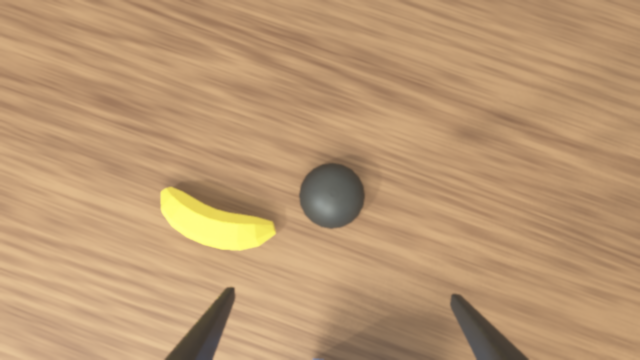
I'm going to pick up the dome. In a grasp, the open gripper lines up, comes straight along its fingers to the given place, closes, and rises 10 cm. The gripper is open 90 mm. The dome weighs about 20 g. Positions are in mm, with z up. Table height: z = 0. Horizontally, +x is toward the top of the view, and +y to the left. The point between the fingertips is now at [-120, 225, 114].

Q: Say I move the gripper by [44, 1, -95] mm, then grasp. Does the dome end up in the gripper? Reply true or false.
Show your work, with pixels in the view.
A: Open fingertips: [268, 197] and [394, 201]
Their height above the table: 19 mm
Way in: clear.
The fingers overlap it by 7 mm from their tips.
They meet a corner or a slope.
That's too steep for friction to hold.
Answer: false

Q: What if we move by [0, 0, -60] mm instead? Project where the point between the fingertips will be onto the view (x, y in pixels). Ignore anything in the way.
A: [336, 271]

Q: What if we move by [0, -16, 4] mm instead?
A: [382, 298]

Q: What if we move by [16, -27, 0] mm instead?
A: [405, 258]

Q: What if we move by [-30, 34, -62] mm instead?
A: [279, 321]
